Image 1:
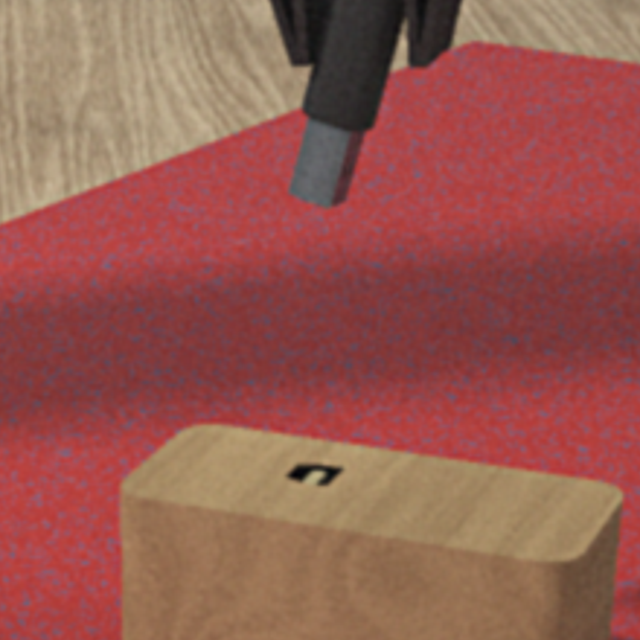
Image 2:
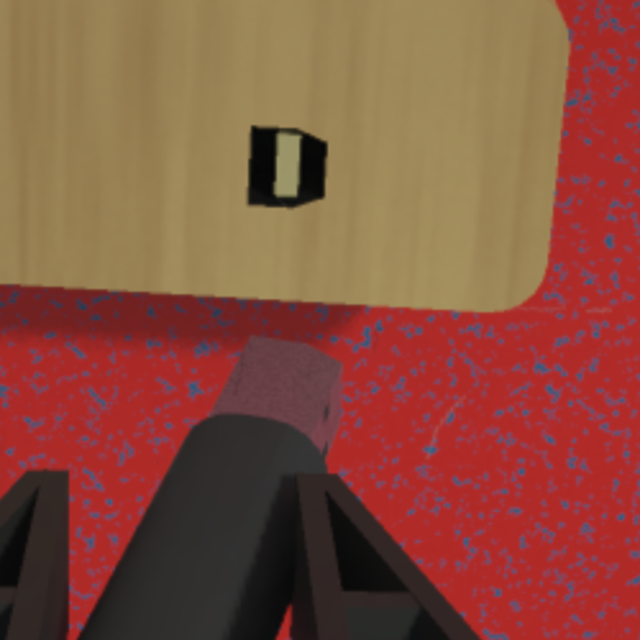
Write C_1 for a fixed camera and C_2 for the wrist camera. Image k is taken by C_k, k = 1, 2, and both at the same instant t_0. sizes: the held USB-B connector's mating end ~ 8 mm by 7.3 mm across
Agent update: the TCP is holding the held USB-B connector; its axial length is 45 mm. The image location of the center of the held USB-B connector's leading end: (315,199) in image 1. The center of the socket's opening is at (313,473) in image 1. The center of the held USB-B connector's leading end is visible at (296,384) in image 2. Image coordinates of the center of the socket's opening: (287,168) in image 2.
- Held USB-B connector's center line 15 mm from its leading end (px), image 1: (342,100)

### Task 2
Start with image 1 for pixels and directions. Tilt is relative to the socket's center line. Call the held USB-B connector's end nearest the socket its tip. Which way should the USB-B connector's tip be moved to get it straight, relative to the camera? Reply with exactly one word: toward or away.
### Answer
away

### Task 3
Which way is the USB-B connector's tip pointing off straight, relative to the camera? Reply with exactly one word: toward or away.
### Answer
toward
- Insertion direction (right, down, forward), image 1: [0.01, 0.87, 0.49]
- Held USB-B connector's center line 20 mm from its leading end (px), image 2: (225,538)
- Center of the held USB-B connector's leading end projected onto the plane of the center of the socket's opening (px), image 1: (307,465)
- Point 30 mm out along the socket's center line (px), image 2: (276,285)

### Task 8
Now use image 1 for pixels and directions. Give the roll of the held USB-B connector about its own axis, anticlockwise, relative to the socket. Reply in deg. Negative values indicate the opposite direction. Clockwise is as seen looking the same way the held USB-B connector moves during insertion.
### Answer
0.8
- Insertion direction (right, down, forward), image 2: [0.04, -0.32, 0.95]
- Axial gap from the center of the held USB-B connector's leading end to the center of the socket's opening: 42.6 mm
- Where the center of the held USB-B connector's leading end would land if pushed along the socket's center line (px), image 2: (307,197)
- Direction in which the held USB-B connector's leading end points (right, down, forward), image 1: [-0.23, 0.86, 0.46]

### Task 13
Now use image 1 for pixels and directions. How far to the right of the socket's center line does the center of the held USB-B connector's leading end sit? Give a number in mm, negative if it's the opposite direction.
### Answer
-1.0

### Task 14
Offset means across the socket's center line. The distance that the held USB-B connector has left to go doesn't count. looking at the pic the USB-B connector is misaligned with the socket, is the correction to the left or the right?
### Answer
to the right
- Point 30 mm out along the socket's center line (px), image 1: (319,287)

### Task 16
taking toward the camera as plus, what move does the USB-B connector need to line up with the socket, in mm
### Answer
+3.5 mm

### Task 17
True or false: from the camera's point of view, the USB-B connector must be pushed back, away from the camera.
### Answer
False
